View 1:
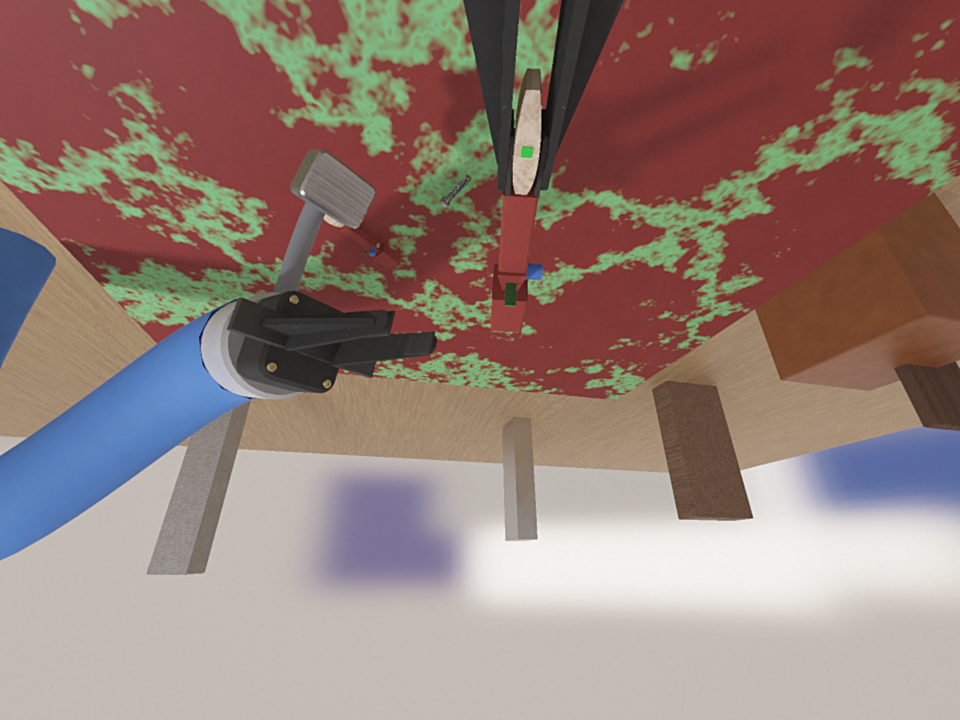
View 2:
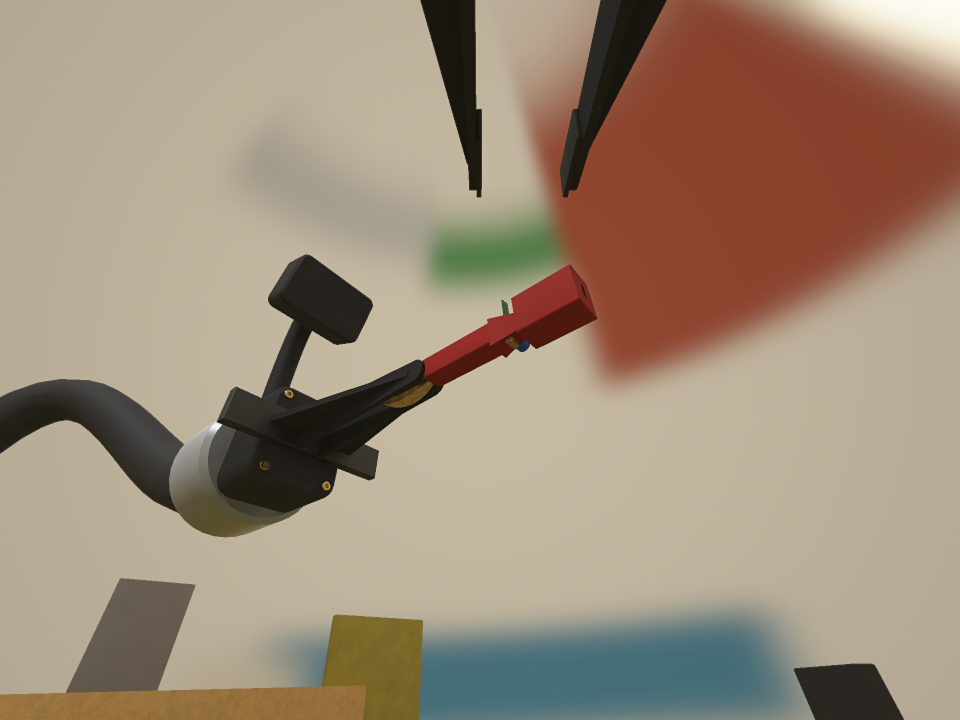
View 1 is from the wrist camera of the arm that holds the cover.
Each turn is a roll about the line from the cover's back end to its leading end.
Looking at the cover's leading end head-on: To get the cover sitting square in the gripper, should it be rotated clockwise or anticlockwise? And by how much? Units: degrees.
clockwise, 4.2 deg
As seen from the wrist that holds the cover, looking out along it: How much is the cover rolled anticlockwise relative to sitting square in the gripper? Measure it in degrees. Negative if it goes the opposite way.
-4.2
